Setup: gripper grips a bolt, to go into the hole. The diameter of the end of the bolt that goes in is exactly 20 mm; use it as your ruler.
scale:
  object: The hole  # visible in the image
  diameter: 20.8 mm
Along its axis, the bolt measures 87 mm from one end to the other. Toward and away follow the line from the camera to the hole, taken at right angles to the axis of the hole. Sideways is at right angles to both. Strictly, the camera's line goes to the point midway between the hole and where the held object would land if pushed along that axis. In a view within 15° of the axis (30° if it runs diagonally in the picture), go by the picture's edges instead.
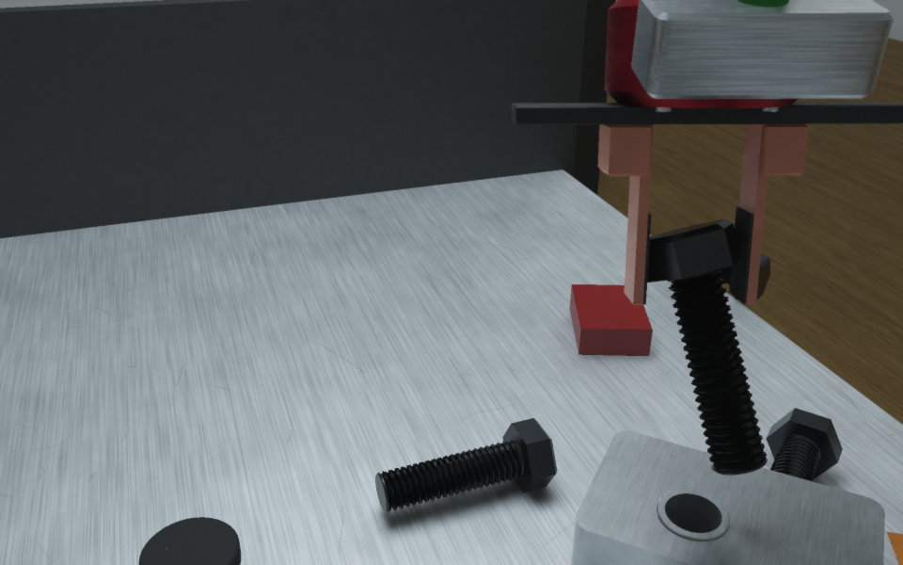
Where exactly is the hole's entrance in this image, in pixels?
(693, 512)
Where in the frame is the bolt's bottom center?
(739, 465)
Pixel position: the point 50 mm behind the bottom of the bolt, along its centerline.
(707, 331)
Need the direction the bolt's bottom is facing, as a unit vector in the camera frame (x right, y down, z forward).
[0.25, 0.97, 0.05]
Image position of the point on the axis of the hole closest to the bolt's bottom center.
(702, 464)
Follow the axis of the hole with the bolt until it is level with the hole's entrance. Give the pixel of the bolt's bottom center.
(729, 514)
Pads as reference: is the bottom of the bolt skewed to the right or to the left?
Right
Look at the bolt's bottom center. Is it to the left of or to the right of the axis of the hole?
Right
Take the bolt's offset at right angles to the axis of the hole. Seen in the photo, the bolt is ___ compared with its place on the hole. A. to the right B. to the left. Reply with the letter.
A
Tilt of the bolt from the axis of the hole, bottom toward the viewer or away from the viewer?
Toward
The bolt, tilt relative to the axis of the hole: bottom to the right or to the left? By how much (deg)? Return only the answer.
Right, 23°
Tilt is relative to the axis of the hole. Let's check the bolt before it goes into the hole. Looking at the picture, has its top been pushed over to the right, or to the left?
Left
